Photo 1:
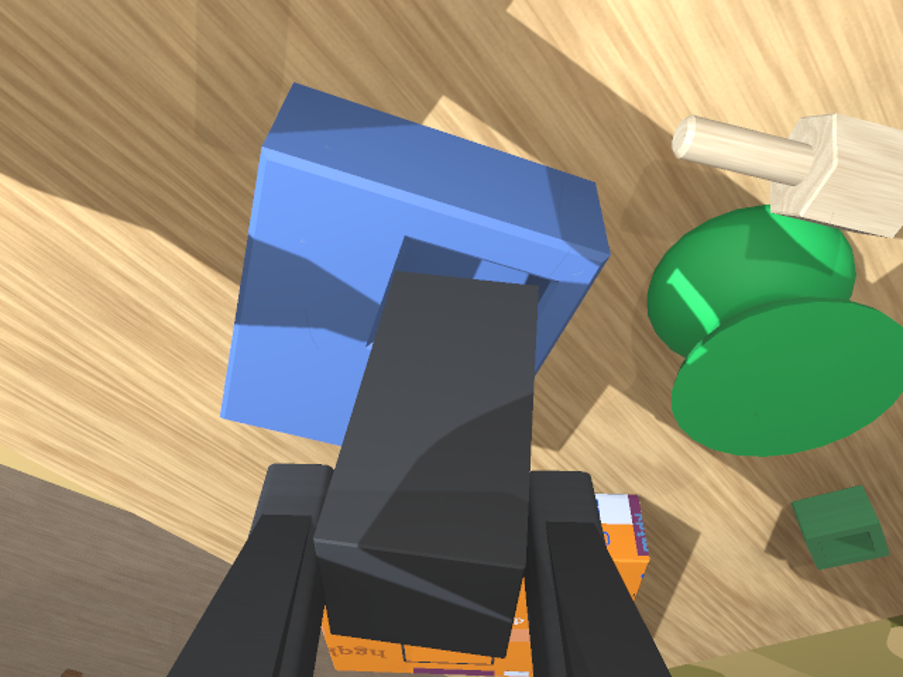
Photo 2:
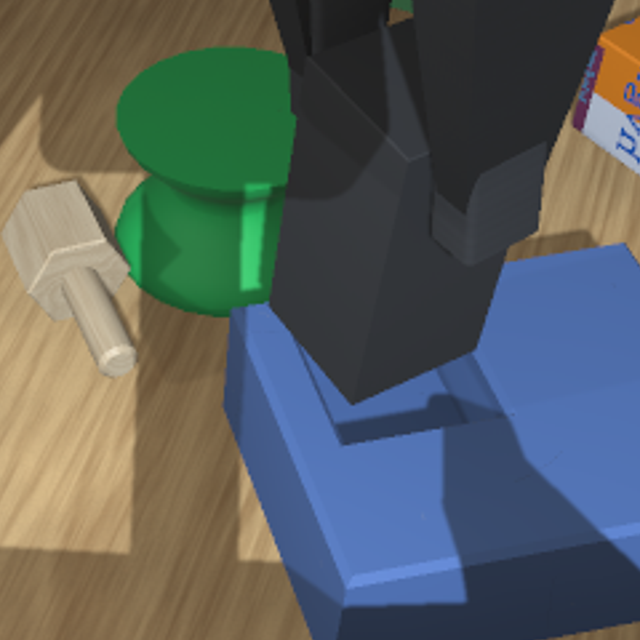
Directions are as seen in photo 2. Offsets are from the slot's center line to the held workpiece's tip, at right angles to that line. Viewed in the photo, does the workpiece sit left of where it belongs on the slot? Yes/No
Yes

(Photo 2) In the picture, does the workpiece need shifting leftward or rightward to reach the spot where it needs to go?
It needs shifting rightward.

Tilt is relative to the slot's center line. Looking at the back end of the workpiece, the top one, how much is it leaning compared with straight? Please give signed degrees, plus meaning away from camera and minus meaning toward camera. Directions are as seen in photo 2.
-4°

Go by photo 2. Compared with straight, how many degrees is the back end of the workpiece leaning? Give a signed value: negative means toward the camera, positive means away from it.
-4°

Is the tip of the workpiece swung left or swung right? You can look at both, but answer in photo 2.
It's swung left.

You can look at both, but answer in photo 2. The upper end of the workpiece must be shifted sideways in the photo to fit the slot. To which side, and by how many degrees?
Left, 2°

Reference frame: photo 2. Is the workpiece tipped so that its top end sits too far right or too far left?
right

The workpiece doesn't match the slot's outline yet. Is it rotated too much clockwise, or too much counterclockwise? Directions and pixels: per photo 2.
It's rotated too much counterclockwise.

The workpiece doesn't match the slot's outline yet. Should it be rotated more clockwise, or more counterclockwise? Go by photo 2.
It should be rotated more clockwise.

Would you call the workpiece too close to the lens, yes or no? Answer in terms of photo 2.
Yes

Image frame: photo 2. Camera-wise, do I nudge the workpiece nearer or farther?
farther
